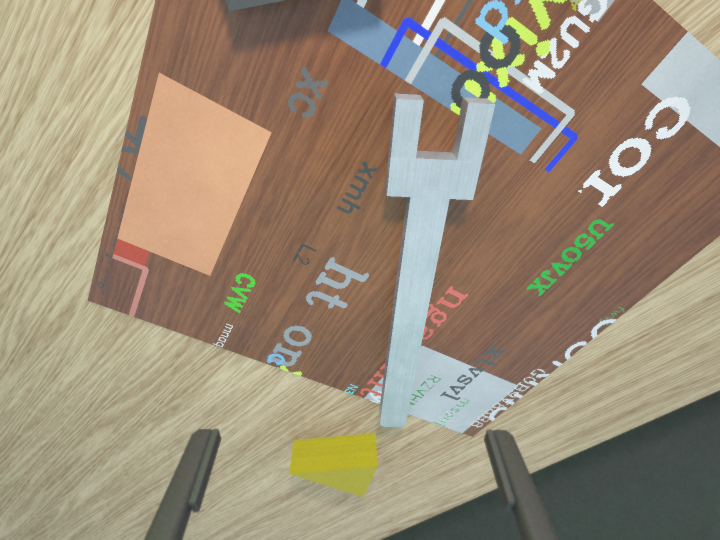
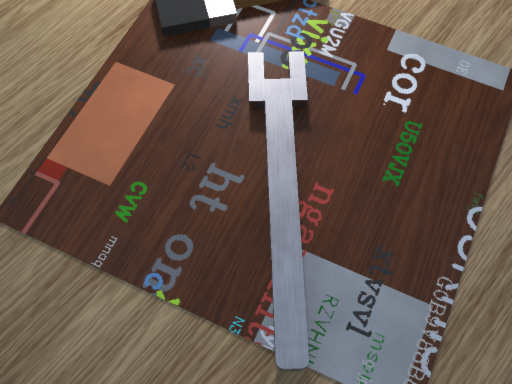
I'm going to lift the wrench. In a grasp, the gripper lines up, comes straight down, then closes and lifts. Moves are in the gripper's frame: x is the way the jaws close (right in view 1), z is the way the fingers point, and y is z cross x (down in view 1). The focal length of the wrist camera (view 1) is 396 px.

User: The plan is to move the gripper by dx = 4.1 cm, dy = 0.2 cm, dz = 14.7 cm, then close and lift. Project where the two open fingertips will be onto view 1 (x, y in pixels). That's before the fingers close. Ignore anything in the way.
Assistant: (356, 216) and (487, 218)

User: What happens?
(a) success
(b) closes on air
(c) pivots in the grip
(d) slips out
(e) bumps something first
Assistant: c
